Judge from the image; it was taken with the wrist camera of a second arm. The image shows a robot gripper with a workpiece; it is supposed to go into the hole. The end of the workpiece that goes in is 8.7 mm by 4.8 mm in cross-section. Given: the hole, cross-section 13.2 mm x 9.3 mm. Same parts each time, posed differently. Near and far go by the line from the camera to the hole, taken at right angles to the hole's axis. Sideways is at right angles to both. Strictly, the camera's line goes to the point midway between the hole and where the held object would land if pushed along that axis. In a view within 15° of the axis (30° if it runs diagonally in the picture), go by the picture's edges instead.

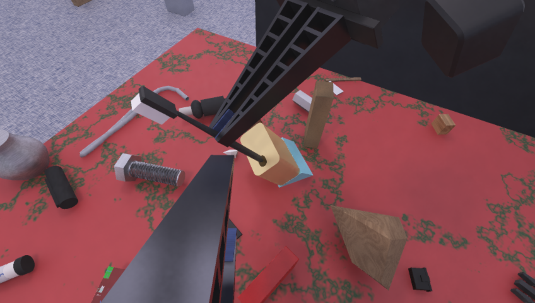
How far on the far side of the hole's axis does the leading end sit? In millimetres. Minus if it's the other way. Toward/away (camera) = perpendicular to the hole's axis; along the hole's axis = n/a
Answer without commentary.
1.3

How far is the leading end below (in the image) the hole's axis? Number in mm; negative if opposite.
-0.7

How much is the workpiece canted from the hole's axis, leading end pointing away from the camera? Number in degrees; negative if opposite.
0
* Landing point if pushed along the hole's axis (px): [261, 159]

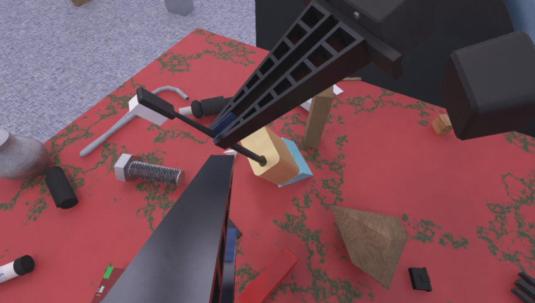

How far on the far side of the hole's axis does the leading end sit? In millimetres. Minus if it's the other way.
0.1

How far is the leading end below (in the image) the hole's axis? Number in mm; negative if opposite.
0.2

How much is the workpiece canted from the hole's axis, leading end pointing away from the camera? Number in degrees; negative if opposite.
0
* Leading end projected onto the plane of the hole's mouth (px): [262, 161]

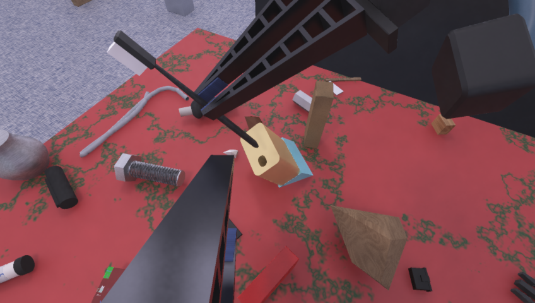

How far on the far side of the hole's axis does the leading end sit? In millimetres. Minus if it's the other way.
-0.4

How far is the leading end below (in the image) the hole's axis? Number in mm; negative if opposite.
-10.7

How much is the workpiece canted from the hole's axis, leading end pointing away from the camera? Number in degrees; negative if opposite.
-11
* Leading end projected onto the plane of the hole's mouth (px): [267, 152]

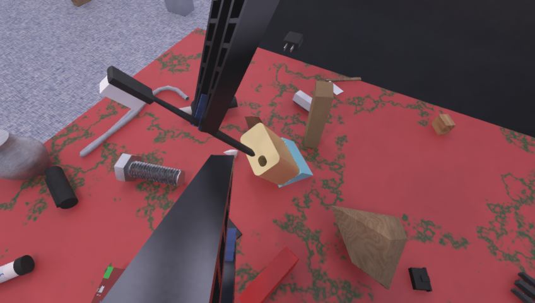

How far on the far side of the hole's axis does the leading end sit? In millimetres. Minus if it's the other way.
-0.7

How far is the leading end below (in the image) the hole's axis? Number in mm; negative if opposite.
-1.9

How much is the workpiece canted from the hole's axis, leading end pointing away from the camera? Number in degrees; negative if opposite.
0
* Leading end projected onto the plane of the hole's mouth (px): [263, 159]

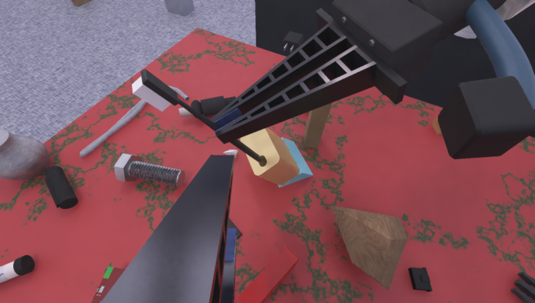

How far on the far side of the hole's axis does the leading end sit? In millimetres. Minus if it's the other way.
0.0

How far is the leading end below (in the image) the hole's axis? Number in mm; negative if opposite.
-0.1
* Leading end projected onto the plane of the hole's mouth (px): [262, 160]

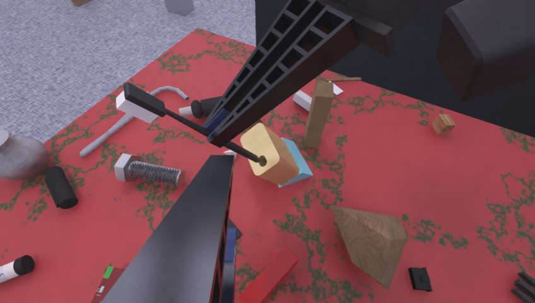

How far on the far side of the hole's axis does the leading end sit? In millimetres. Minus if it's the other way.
-1.5

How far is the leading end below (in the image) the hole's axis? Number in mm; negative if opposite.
1.2

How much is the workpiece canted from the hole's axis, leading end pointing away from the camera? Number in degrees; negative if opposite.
0
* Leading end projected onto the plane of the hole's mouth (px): [262, 162]

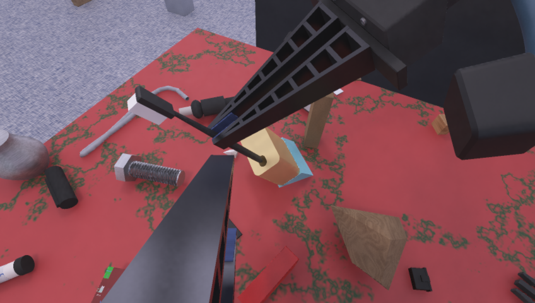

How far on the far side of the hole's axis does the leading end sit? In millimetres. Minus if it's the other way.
0.0

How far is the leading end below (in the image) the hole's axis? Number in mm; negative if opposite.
0.0

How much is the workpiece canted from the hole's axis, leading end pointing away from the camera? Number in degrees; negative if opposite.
0
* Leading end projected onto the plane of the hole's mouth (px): [262, 160]

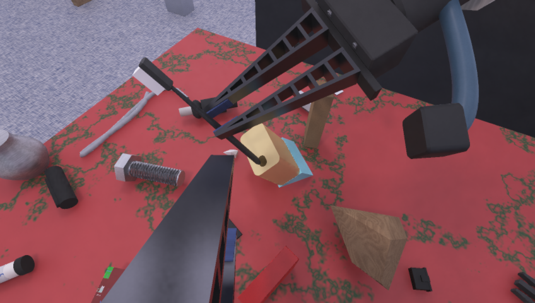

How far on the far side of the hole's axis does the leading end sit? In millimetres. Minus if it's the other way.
1.3

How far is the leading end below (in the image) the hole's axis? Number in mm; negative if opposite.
3.2

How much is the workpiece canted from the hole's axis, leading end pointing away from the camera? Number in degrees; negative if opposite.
-15
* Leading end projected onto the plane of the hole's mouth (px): [260, 163]
